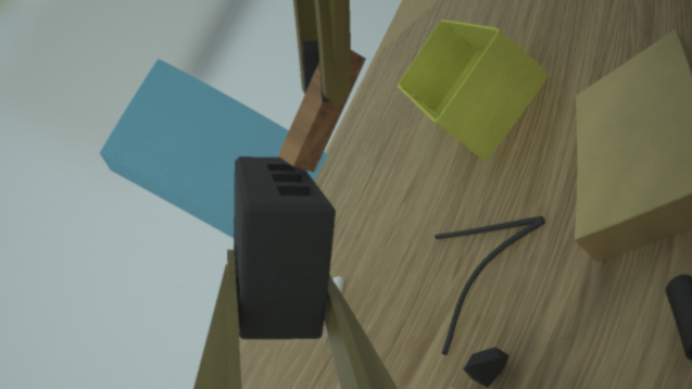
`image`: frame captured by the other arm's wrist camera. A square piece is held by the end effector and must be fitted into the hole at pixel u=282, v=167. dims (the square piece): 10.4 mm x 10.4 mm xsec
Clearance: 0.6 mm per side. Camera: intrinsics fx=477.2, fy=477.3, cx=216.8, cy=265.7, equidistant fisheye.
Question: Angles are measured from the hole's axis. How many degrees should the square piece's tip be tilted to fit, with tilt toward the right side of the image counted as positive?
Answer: 21°
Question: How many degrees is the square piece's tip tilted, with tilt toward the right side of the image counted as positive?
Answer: -21°
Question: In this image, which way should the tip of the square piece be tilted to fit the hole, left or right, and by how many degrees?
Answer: Right, 21 degrees
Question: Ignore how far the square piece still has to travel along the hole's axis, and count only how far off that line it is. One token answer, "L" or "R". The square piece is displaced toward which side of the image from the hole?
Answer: R
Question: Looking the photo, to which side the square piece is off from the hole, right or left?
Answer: Right
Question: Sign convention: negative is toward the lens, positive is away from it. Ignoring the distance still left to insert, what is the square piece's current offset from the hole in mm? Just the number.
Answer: -10.5
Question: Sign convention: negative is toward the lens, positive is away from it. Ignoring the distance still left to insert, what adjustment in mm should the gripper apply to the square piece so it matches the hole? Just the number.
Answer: 10.5
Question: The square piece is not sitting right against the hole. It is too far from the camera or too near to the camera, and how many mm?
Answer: Too near to the camera, by 10.5 mm.
